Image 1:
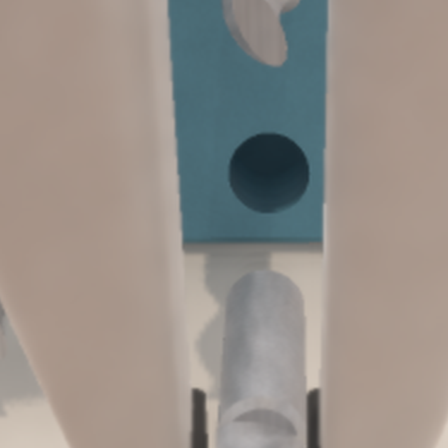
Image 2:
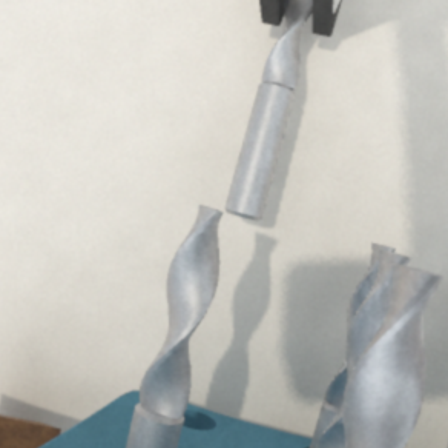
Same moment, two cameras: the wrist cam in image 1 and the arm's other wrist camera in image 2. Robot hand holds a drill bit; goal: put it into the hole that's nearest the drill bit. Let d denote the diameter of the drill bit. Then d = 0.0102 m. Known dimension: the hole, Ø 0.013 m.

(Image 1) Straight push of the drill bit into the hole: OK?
Not yet. Tilt the drill bit's back end 2° towards the camera, pivoting on its leading end. Move the drill bit 2.2 mm away from the camera. Then push it straight in.
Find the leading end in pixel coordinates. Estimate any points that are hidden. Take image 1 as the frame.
(265, 304)
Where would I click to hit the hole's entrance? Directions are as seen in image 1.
(268, 173)
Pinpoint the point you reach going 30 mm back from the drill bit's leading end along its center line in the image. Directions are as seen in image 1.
(262, 414)
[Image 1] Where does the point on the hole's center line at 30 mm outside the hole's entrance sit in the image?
(267, 240)
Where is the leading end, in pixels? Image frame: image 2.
(242, 217)
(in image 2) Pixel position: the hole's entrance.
(192, 419)
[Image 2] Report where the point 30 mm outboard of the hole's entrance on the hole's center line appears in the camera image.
(217, 320)
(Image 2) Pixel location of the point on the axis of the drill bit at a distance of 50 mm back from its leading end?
(290, 39)
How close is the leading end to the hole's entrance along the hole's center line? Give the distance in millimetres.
58.9 mm
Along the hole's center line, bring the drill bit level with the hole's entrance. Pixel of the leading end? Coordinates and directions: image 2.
(190, 421)
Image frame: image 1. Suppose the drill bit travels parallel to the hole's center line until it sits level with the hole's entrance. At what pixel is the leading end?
(268, 160)
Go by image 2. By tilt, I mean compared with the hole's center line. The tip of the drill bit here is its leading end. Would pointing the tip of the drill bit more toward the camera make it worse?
Yes
